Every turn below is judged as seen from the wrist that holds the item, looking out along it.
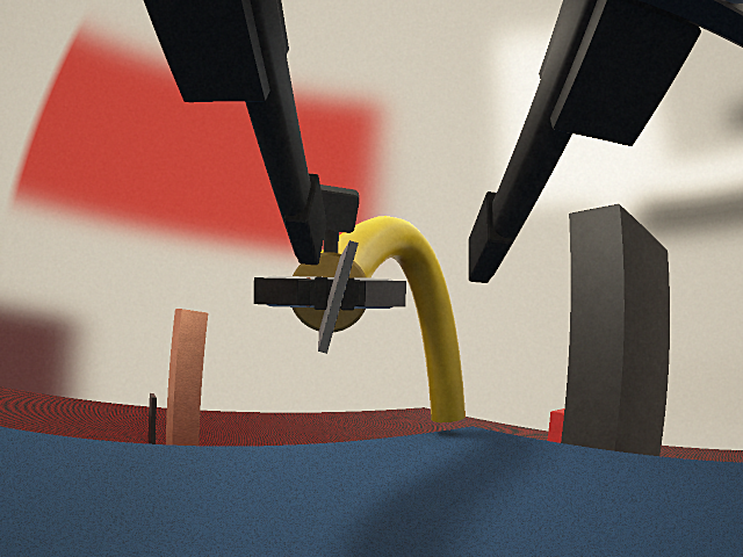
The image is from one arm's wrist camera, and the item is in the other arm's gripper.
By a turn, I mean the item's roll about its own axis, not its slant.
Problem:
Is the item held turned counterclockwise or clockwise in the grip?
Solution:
Counterclockwise
